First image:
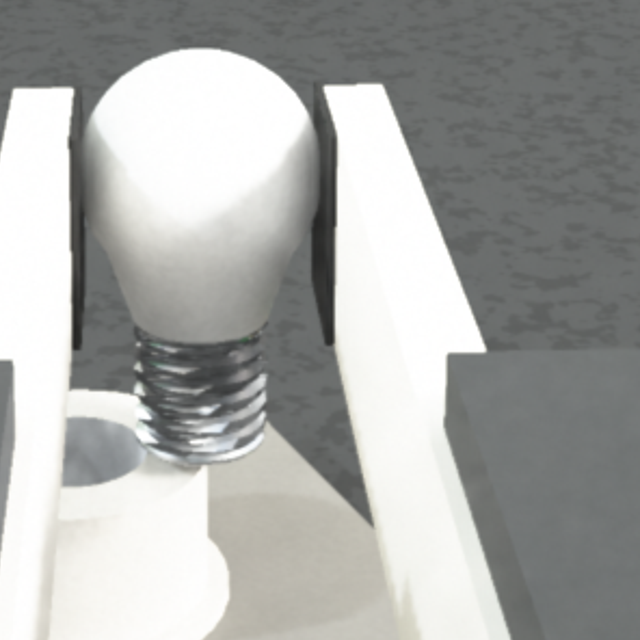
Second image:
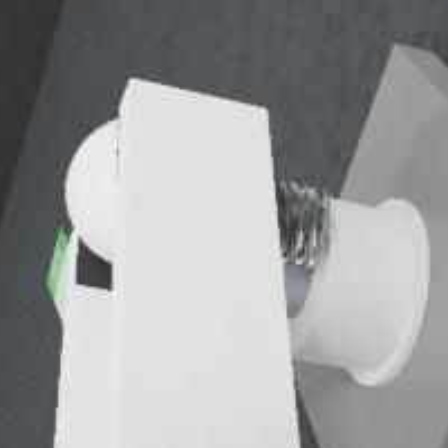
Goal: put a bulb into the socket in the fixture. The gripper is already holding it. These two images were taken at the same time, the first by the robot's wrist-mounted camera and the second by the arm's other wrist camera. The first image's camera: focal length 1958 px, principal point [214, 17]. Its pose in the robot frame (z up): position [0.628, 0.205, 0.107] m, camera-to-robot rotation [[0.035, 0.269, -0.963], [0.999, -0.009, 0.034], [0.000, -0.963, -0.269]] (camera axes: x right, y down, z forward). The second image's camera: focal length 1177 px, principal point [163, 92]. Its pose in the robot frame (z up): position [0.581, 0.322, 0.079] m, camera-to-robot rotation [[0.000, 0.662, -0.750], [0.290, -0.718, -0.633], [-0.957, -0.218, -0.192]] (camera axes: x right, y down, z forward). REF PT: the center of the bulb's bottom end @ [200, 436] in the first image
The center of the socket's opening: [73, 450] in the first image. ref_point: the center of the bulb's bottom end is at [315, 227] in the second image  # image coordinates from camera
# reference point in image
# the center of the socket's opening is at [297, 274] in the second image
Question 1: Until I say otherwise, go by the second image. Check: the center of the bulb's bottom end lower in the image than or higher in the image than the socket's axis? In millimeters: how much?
higher, 7 mm
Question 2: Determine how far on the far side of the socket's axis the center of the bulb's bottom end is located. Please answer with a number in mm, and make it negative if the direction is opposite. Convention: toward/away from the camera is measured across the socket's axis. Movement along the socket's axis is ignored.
-9
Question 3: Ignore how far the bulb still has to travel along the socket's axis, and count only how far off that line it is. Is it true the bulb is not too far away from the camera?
Yes
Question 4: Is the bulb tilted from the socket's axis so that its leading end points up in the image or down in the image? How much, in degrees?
0°
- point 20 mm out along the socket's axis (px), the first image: [68, 245]
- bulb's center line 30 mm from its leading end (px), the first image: [199, 120]
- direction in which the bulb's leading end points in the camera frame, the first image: [0.00, 0.96, 0.27]
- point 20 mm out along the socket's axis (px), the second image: [168, 248]
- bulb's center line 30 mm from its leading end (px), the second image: [110, 184]
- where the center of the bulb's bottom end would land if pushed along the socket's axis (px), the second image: [327, 230]
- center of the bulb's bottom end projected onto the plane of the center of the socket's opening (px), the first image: [200, 455]
